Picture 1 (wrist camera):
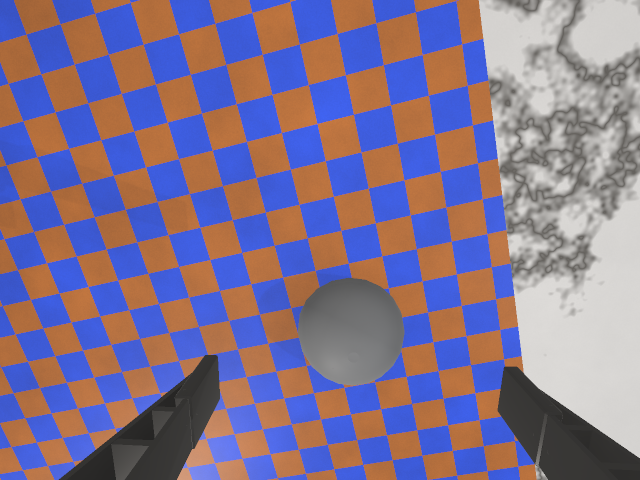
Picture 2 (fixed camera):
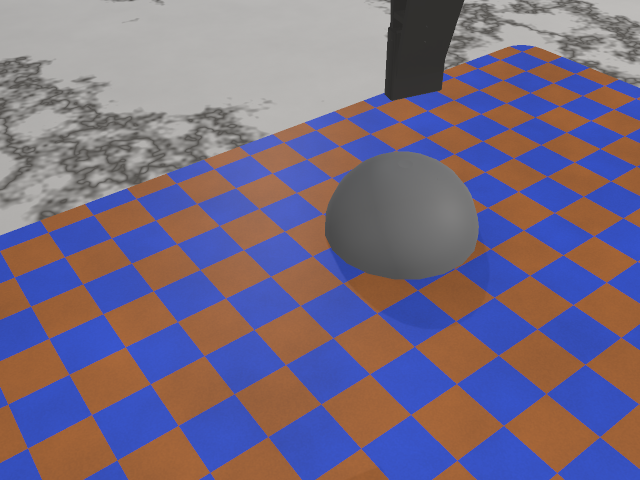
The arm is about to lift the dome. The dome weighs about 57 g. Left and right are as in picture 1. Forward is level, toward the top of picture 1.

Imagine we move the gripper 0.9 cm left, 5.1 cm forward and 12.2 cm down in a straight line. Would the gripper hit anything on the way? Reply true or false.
true
